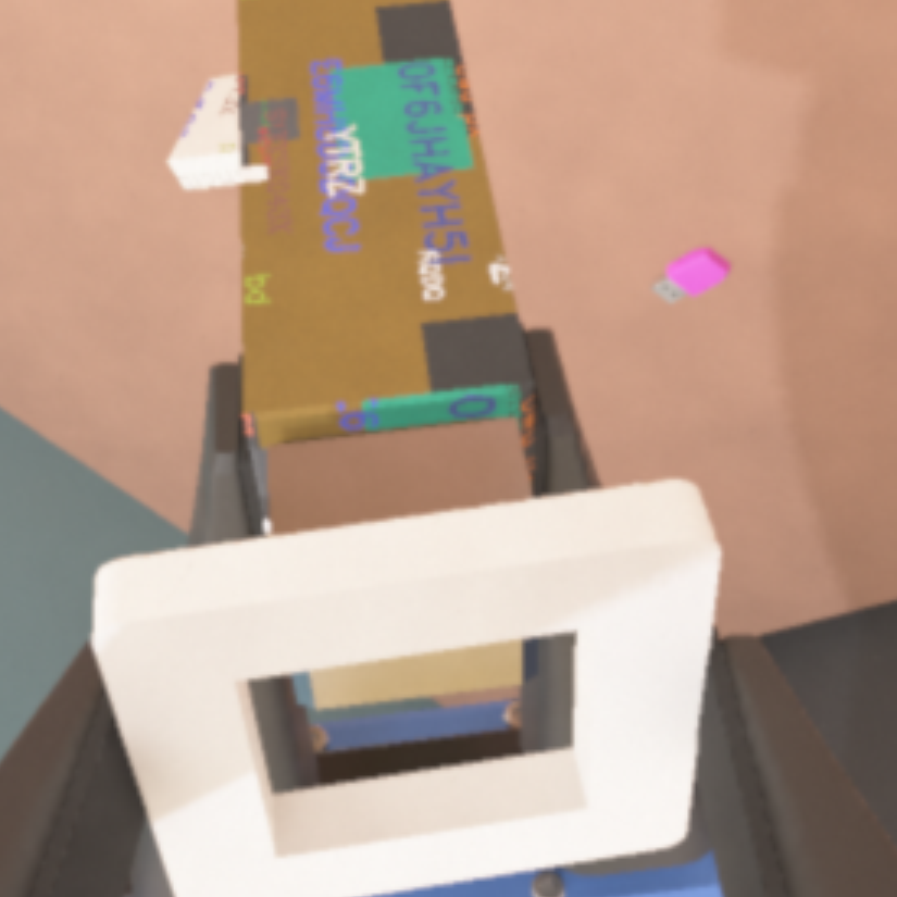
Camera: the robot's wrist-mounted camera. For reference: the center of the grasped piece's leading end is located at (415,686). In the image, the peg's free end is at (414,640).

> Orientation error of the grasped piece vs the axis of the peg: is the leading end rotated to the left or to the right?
Left
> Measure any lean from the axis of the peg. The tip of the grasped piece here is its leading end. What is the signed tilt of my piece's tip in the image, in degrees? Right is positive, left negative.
-1.9°
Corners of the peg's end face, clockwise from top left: (295,592), (522,566), (522,684), (316,709)
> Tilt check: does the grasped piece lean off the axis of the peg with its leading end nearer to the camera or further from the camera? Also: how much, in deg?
2.2° further
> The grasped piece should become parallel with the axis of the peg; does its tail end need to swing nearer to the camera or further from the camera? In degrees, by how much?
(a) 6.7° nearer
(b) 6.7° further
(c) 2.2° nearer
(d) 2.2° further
d
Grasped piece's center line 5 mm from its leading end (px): (424,742)
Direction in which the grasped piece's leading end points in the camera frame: [-0.13, -0.60, 0.79]
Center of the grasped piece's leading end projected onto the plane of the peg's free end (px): (401,557)
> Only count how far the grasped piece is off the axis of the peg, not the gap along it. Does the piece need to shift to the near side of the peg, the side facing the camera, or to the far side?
far
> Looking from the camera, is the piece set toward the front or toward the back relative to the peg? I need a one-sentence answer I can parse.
It is set toward the front.
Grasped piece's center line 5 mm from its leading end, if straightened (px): (422,744)
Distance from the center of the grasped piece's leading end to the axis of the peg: 14.1 mm
